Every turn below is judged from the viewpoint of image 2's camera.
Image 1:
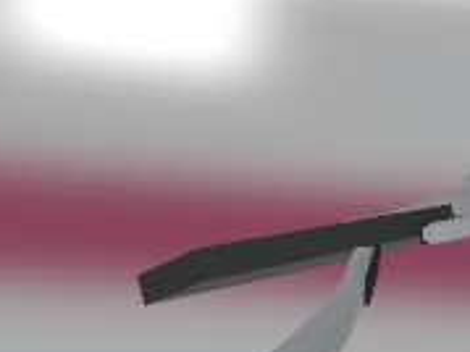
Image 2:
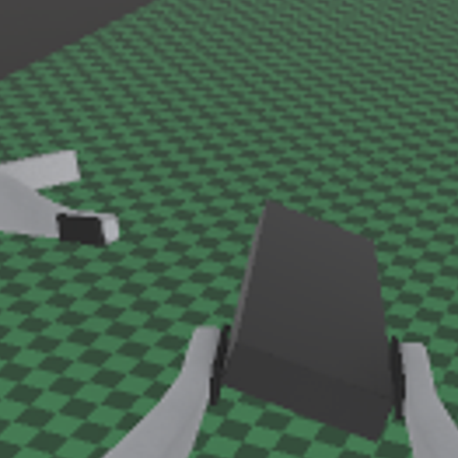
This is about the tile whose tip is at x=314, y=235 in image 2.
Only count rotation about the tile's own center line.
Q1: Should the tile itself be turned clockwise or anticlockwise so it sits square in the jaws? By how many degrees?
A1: 17.3° anticlockwise
